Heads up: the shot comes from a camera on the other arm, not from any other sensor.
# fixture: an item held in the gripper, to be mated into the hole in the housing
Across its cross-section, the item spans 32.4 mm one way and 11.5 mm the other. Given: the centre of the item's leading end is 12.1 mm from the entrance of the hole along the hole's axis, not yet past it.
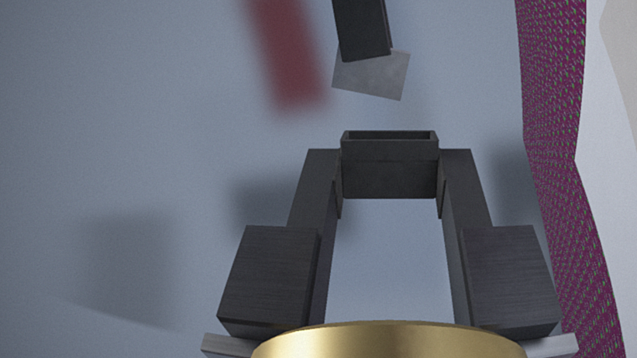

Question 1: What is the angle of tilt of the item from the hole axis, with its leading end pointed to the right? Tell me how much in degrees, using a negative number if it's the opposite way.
-11
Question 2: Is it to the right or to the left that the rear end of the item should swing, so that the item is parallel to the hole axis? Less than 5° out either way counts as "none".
Left
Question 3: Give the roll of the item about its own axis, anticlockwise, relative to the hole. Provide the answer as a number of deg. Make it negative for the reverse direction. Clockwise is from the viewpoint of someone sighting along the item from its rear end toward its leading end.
-3
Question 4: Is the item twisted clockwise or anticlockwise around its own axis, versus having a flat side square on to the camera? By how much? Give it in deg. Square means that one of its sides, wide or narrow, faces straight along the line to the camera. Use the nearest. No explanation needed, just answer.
Clockwise, 5°
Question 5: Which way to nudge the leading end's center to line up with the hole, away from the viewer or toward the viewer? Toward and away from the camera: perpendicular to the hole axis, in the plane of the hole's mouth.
Toward
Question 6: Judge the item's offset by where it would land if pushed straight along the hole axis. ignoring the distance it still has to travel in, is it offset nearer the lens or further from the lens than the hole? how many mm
further from the lens, 34 mm
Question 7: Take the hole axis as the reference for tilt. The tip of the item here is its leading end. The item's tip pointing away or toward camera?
away
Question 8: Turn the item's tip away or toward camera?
toward
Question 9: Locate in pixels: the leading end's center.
[367, 91]
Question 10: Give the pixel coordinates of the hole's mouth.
[389, 135]
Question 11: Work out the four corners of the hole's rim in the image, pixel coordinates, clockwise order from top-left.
[348, 131], [430, 131], [433, 139], [345, 139]
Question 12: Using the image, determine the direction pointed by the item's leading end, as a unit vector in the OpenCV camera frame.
[-0.20, 0.90, 0.39]
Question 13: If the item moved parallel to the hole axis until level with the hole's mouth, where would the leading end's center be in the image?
[367, 116]
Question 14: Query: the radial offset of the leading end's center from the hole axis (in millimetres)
36 mm
